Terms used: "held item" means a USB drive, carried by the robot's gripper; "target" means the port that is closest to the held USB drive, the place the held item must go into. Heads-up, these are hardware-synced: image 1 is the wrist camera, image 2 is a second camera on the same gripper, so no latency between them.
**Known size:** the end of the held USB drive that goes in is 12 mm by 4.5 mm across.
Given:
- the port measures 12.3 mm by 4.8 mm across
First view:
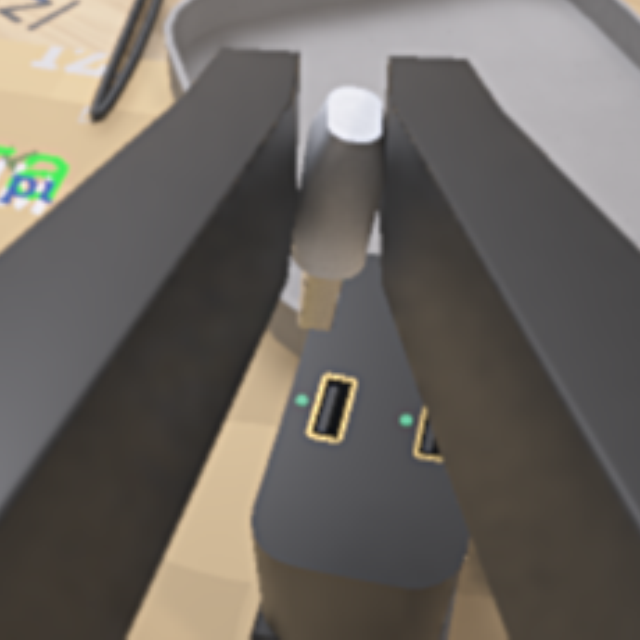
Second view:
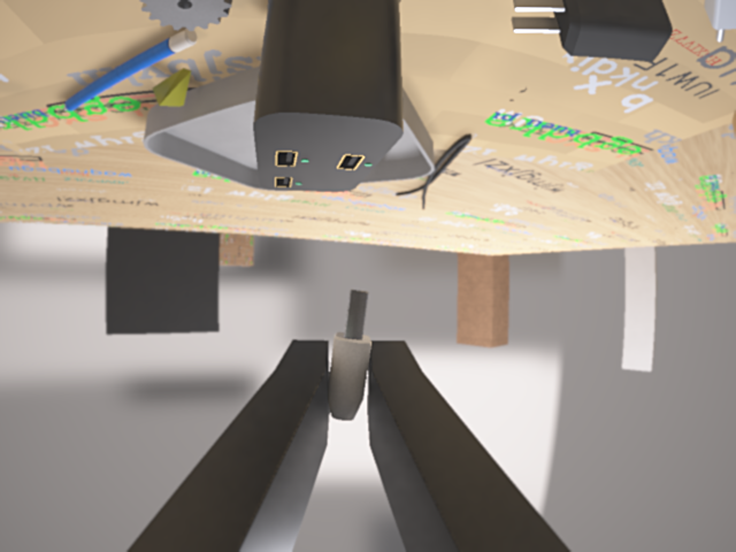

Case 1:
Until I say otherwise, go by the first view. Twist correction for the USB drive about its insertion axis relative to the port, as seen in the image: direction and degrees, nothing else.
clockwise 11.0°

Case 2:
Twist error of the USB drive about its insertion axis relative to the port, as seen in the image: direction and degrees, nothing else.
counterclockwise 11.0°

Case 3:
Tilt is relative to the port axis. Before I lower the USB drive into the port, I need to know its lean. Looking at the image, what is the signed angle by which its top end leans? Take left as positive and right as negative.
-7.2°

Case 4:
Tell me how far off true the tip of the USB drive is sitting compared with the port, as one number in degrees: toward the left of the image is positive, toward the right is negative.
7.2°

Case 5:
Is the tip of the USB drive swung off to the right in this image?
No.

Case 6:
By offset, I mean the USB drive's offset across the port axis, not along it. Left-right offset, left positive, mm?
2.8 mm

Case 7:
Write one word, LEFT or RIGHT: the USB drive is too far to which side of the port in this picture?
LEFT

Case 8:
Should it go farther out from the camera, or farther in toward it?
Farther out from the camera, 4.2 mm.

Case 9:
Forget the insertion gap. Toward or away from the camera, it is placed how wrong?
Too much toward the camera

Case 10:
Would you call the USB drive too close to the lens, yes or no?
Yes
